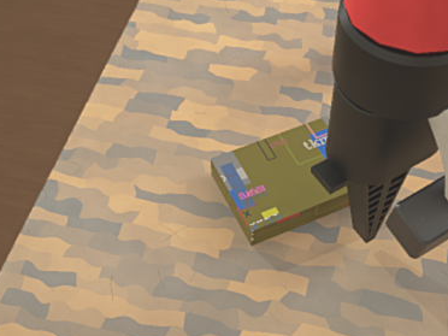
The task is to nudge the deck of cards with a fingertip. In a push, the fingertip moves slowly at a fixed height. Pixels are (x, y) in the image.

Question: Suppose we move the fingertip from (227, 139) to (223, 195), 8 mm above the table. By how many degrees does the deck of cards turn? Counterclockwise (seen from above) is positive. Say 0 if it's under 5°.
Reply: 29
